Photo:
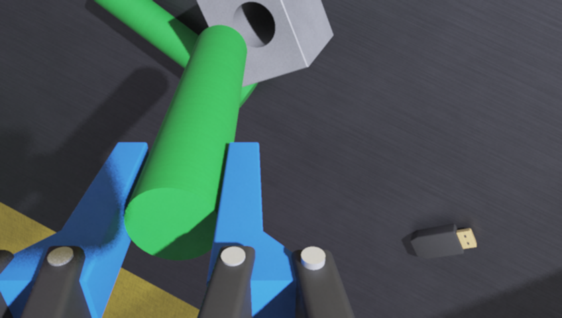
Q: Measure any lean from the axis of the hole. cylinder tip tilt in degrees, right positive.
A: -20
